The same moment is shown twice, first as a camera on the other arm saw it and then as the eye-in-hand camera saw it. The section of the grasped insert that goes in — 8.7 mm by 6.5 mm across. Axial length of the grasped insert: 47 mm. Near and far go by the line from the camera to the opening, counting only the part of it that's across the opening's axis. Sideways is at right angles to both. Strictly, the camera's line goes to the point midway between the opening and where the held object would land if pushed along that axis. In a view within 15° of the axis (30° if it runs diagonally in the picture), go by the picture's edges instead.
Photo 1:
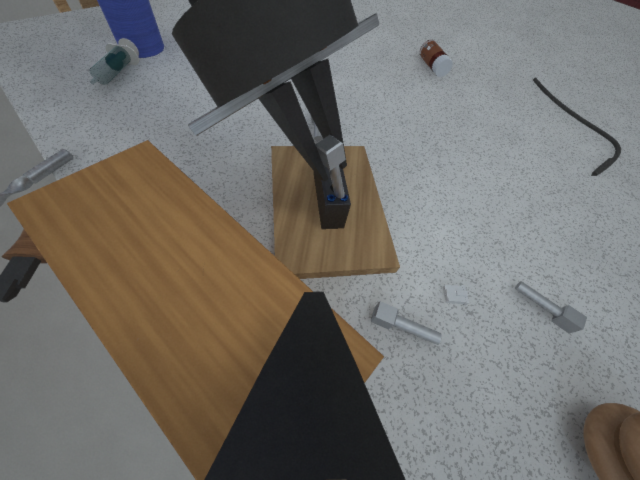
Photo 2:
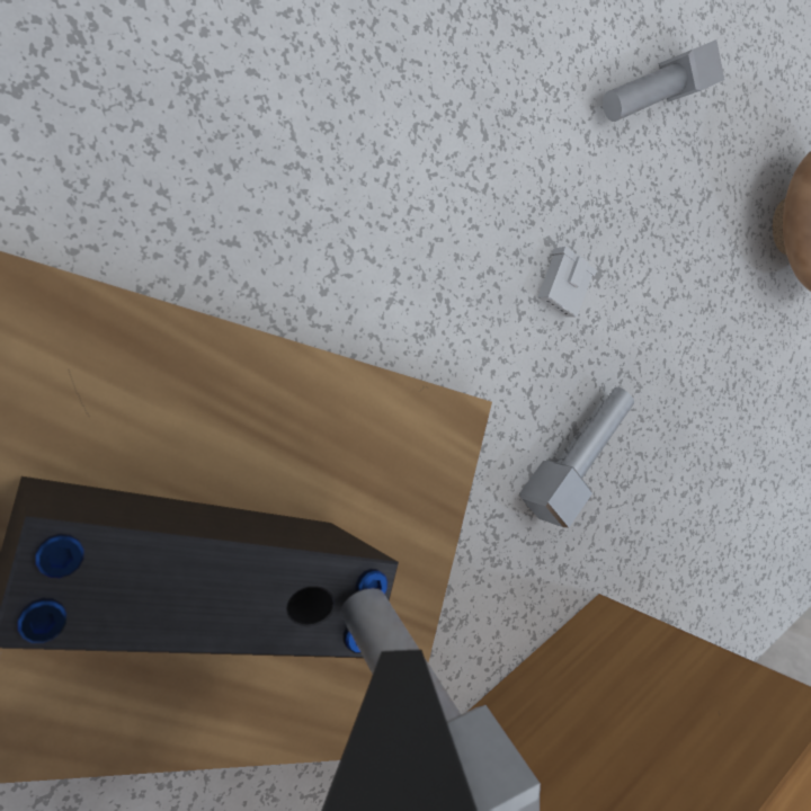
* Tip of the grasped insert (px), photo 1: [339, 194]
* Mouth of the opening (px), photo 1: [335, 187]
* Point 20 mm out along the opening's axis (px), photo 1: [338, 167]
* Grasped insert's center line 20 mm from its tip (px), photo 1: [335, 175]
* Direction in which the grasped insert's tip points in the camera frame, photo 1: [0.20, 0.50, 0.84]
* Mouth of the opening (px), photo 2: [311, 606]
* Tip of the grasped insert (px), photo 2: [362, 604]
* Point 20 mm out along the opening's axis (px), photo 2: [363, 652]
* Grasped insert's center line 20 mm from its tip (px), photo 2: [409, 684]
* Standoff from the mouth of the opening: 0.0025 m
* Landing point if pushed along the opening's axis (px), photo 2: [356, 599]
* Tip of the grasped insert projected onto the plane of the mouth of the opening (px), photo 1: [339, 196]
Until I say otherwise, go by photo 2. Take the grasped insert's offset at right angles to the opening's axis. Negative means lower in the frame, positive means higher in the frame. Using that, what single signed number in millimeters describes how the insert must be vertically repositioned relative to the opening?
-5.9 mm
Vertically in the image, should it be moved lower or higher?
Lower
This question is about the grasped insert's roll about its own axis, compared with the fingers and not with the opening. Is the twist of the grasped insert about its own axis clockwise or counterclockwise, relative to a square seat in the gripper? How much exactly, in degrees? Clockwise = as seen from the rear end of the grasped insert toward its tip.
1° counterclockwise
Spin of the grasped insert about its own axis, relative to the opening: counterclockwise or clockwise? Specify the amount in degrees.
30° counterclockwise
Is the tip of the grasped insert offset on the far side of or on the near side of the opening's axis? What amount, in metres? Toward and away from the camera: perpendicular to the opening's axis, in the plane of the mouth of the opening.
0.0069 m to the far side
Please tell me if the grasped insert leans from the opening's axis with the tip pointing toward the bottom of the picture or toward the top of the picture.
Up
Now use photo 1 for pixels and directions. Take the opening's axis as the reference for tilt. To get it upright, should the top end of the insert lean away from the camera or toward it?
away
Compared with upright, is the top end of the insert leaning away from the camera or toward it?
toward
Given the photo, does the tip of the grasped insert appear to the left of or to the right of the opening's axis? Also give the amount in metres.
0.0044 m right
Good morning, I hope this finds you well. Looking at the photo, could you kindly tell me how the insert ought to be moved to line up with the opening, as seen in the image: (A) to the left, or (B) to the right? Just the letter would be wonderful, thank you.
A
